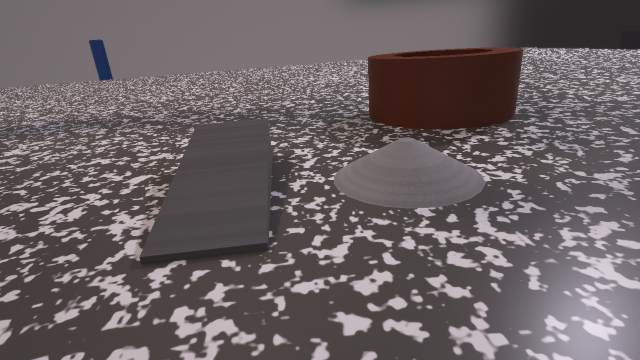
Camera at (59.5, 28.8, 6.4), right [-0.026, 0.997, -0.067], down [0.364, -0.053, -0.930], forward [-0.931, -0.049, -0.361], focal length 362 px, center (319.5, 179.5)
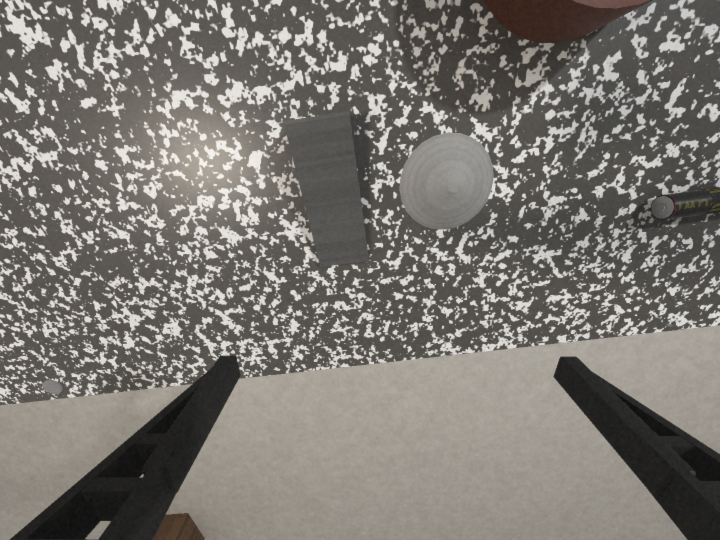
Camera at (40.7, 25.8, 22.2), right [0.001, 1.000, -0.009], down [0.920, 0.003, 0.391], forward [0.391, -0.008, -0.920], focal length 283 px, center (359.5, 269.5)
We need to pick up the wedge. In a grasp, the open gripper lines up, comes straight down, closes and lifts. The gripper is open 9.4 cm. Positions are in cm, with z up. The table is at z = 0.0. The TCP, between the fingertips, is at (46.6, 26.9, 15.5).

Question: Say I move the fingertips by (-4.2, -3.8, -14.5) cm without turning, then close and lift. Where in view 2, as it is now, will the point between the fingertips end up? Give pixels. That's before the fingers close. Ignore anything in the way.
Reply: (323, 175)

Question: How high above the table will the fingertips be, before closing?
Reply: 1.0 cm

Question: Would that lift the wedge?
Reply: Yes.
